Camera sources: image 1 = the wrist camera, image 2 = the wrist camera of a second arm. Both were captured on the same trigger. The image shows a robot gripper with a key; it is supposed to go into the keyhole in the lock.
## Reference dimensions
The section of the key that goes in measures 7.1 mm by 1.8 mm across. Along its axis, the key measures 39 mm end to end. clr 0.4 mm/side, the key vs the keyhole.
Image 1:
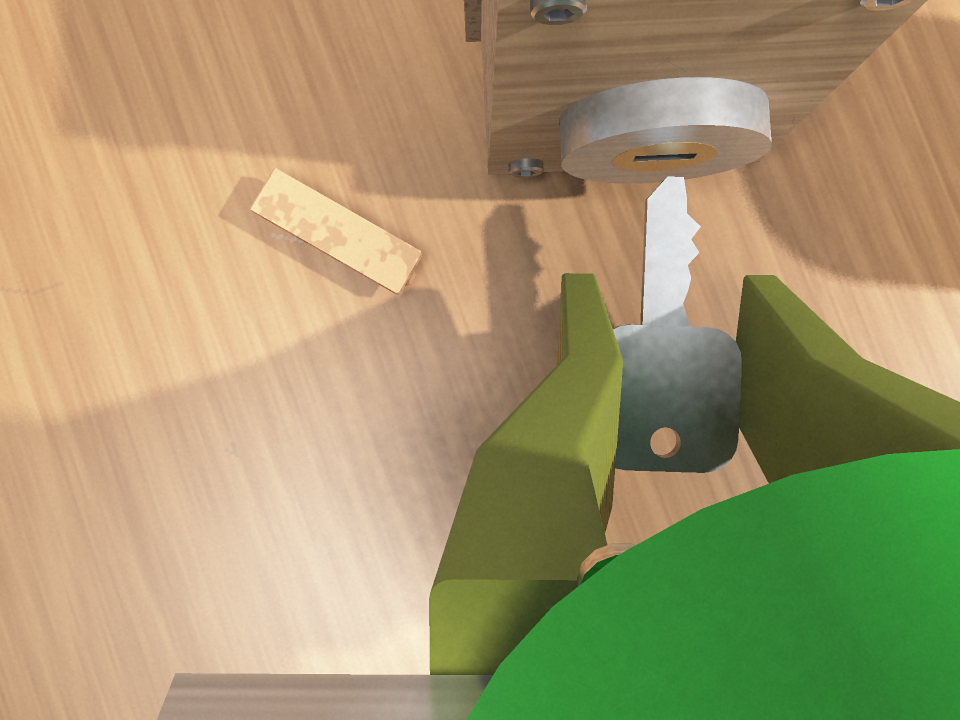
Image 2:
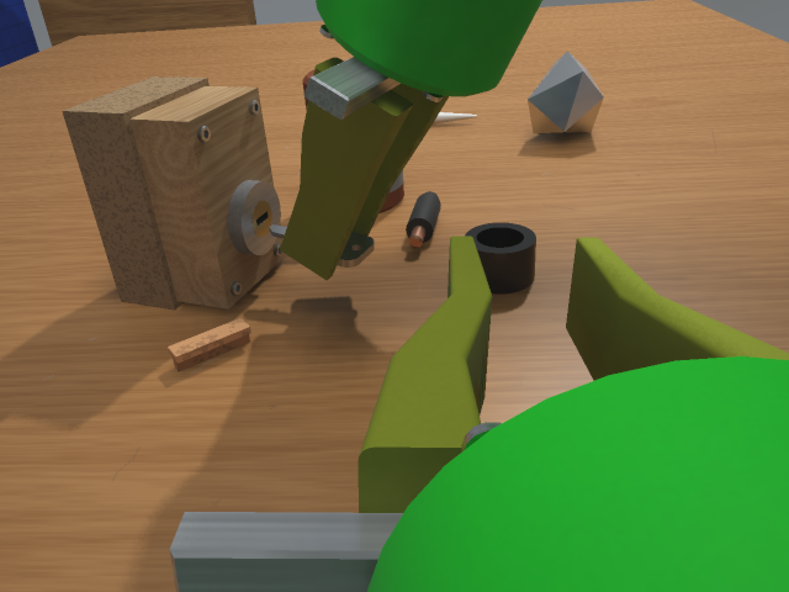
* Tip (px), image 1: (674, 177)
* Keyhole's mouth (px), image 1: (664, 157)
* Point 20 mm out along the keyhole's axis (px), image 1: (674, 312)
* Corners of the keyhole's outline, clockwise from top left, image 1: (635, 155), (697, 152), (693, 158), (632, 161)
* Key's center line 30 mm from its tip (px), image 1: (664, 404)
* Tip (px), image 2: (270, 227)
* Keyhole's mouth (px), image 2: (262, 218)
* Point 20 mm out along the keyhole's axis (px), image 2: (312, 223)
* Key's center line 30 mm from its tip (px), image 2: (343, 247)
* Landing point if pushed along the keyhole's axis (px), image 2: (267, 227)
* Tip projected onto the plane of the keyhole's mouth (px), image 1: (673, 165)

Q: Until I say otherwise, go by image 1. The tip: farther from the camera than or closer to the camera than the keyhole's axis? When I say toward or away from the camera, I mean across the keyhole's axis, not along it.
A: Farther

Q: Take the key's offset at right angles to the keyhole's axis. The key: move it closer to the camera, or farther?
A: Closer

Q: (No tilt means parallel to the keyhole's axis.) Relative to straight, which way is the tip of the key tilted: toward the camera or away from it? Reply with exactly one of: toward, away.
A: toward

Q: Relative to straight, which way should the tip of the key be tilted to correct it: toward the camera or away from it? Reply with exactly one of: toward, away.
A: away

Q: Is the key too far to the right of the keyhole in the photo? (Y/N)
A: Y

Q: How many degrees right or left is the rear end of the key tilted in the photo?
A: 6° left.

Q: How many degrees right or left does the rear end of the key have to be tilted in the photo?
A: 6° right.

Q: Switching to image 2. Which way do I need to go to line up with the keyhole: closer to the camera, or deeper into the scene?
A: Closer to the camera.

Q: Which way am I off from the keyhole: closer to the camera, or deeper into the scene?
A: Deeper into the scene.

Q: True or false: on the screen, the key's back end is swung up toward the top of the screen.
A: False

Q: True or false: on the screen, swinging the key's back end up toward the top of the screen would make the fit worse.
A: False

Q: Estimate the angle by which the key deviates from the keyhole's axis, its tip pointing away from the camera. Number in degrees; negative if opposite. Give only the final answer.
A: 1
